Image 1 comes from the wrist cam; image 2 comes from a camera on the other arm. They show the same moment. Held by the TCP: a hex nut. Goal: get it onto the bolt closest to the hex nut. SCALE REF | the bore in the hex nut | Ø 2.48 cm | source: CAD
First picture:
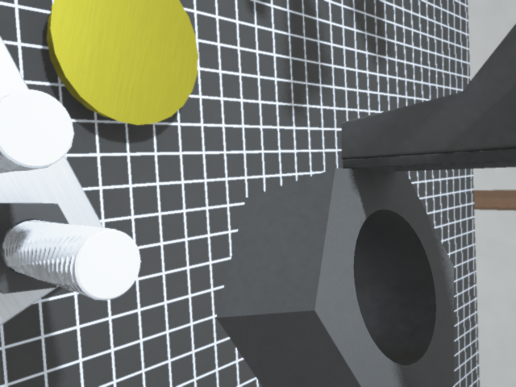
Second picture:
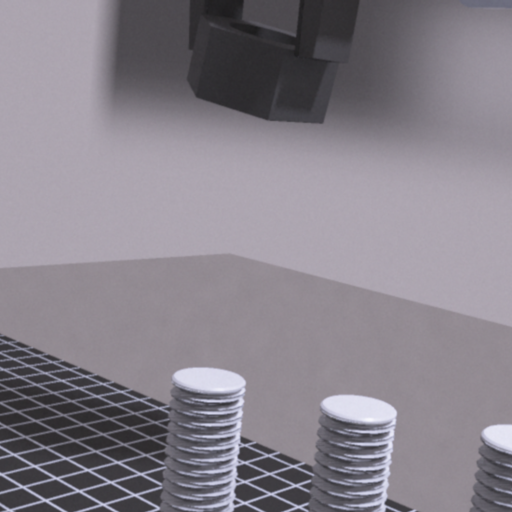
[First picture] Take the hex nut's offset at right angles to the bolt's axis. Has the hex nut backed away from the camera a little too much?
No
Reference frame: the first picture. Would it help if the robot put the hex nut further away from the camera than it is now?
Yes
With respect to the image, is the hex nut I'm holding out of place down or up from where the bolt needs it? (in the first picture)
up
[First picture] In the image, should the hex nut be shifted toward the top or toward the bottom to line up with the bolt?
Toward the bottom
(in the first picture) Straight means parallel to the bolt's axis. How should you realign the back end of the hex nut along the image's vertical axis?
Tilt it down
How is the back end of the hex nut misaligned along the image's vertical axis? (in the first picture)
Tilted up
